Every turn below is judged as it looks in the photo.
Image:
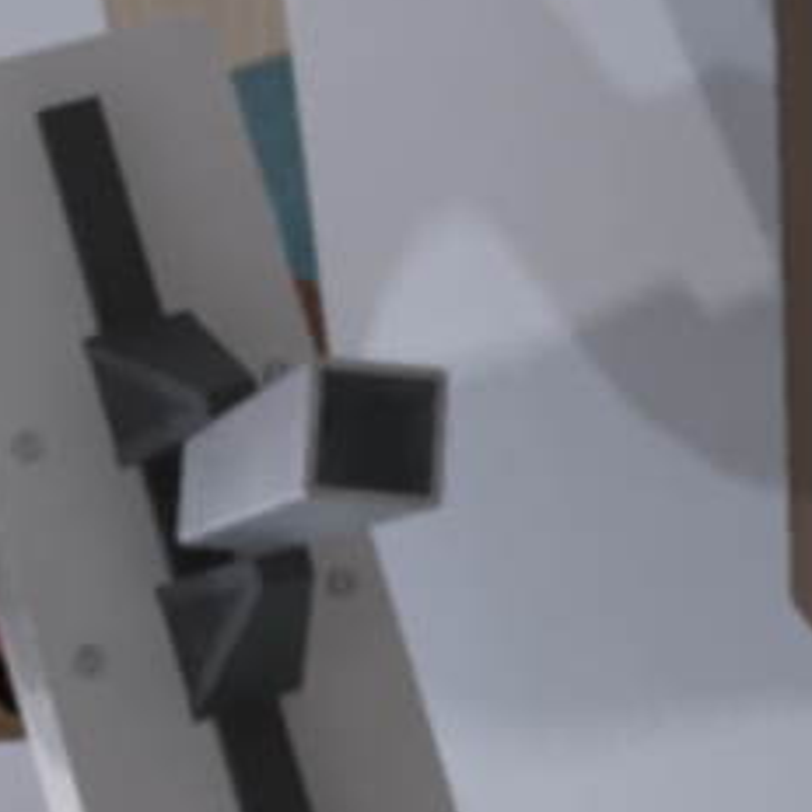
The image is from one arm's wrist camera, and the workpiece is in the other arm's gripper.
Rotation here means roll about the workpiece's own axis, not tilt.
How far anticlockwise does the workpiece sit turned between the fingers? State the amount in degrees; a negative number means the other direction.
-21
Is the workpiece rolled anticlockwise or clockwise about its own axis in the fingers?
Clockwise
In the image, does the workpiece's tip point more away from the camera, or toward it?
Toward
